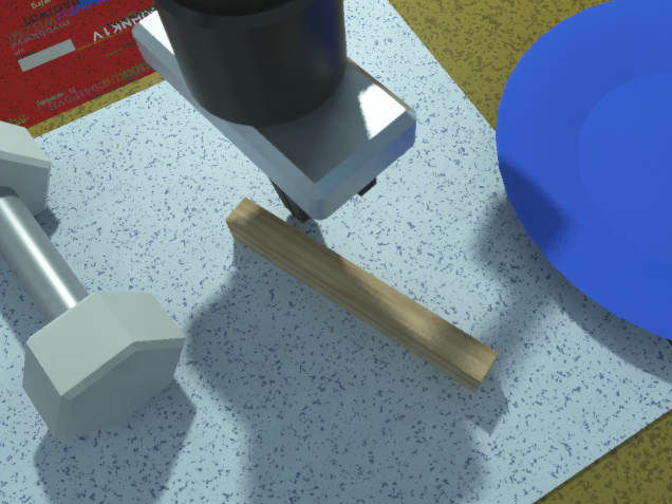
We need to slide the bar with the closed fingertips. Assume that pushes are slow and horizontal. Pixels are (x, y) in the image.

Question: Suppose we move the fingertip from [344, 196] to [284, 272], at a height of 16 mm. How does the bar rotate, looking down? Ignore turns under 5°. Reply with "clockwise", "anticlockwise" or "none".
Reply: anticlockwise
